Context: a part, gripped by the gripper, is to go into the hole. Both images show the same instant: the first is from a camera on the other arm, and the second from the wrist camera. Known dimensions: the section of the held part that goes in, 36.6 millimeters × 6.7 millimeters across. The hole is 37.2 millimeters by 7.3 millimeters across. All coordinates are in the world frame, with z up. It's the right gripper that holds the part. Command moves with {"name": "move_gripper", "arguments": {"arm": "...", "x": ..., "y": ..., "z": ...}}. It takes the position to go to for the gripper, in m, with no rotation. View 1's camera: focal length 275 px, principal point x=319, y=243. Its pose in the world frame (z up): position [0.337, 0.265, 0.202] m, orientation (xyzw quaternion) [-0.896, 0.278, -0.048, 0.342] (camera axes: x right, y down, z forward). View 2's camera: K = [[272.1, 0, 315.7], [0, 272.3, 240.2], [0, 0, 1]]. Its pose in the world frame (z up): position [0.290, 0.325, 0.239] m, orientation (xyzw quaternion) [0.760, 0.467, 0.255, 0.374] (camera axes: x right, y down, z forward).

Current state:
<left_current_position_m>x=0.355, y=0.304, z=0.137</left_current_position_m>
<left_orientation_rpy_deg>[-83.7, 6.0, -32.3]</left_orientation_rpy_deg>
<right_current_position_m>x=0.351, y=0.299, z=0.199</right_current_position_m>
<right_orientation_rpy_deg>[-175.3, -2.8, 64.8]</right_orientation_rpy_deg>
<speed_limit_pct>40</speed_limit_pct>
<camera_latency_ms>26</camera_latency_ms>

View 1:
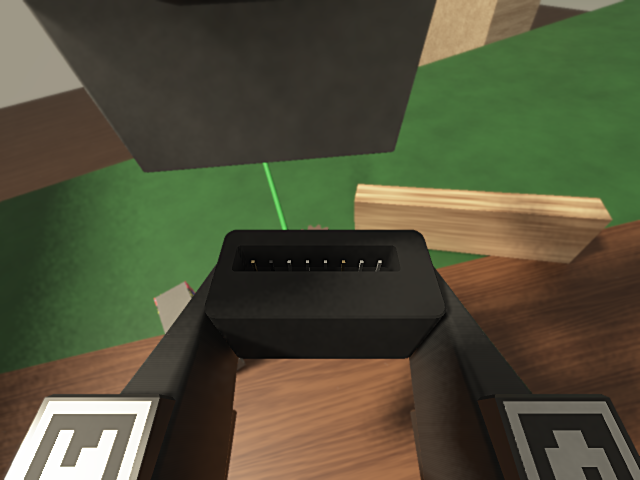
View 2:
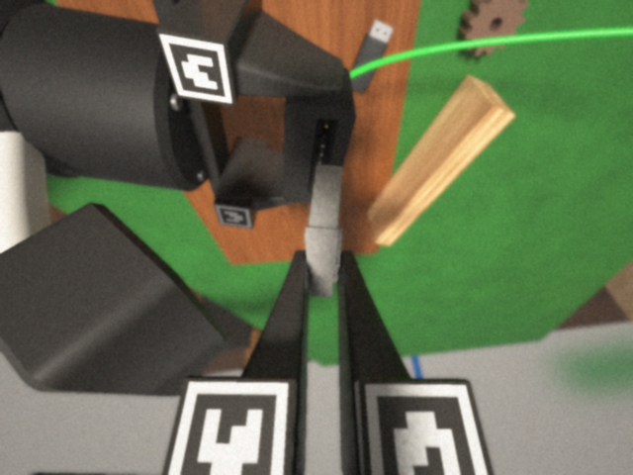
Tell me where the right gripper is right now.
x=0.351, y=0.299, z=0.199
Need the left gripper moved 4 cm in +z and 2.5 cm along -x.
{"name": "move_gripper", "arguments": {"arm": "left", "x": 0.330, "y": 0.304, "z": 0.177}}
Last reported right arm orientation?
[-175.3, -2.8, 64.8]
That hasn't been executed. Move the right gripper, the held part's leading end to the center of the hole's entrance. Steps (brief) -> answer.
Now at x=0.351, y=0.299, z=0.199
Move by x=0.003, y=-0.002, z=-0.028
x: 0.351 + 0.003 = 0.354
y: 0.299 - 0.002 = 0.297
z: 0.199 - 0.028 = 0.171
Answer: {"name": "move_gripper", "arguments": {"arm": "right", "x": 0.354, "y": 0.297, "z": 0.171}}
